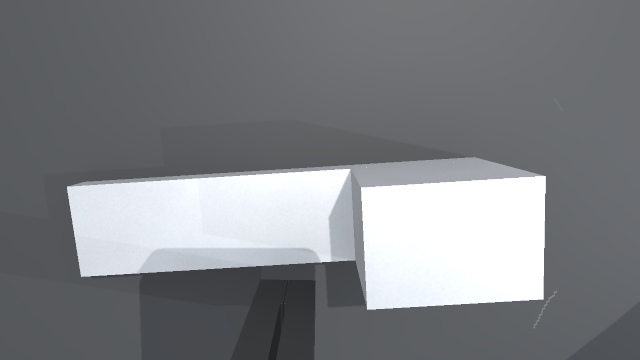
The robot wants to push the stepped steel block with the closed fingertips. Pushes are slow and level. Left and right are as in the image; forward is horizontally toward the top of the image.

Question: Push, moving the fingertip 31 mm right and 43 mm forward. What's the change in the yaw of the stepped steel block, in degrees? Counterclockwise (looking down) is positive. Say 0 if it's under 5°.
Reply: 0

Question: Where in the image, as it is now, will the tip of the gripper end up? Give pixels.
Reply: [385, 177]

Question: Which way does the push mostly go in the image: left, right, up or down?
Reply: up

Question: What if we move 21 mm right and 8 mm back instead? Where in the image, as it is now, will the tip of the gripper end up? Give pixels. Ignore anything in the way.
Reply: [351, 330]

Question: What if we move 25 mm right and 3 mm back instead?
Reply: [364, 315]
